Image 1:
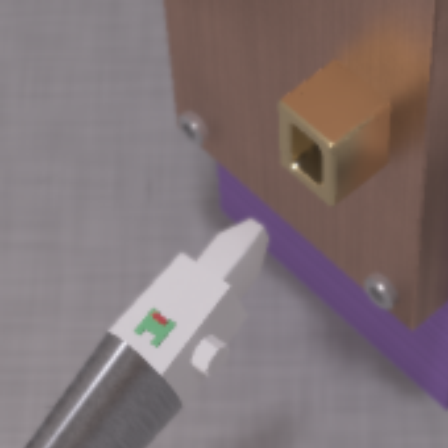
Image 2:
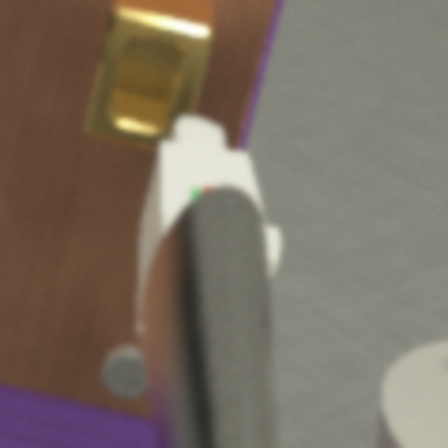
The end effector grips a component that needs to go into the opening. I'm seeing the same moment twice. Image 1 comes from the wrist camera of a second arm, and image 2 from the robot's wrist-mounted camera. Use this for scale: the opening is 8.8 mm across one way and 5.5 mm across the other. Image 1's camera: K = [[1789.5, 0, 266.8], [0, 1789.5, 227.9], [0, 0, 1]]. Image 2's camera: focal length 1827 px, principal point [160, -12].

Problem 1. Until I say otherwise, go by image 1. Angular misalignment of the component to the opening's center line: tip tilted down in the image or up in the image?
up
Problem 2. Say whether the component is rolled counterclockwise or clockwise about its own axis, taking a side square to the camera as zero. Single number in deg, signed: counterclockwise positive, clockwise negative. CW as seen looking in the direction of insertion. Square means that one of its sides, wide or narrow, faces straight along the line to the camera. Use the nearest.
25
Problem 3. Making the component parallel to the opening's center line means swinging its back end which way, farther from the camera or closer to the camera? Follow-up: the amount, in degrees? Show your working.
If it were straight, the component would be seen about 69° from end-on
It's seen about 77° from end-on
Its back end leans 77 - 69 = 8° farther from the camera, so its tip points closer to the camera
So: 8 degrees closer
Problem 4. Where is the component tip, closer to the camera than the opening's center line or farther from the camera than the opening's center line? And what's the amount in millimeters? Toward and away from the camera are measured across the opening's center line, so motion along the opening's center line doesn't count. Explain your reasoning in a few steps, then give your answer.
Image 1: tip at [260, 228], opening at [304, 155]
Image 2: tip at [187, 133], opening at [148, 84]
Let g be the gap along the axis, d the offset away from image 1's camera, and s the offset downward in image 1
s ≈ 3.7 mm
In image 1 it looks 9.6 mm out along the axis: 0.92 g + 0.4 d = 9.6
In image 2 it looks 3.9 mm out along the axis: 0.32 g + 0.79 d + 0.53 s = 3.9
Solving: g = 11.4 mm, d = -2.2 mm
So: 2.2 mm closer
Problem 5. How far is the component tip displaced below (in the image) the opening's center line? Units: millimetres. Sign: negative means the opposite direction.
3.7
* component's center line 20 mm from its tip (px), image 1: [156, 357]
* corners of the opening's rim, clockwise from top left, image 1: [289, 121], [320, 147], [320, 189], [290, 163]
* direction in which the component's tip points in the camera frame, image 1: [0.61, -0.76, 0.22]
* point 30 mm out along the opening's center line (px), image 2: [132, 201]
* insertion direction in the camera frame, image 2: [0.04, -0.27, 0.96]
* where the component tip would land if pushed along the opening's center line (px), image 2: [190, 93]
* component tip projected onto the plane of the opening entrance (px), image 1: [328, 175]
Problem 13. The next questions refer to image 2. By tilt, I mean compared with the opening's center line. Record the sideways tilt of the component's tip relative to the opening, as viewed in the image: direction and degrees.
Left, 6°
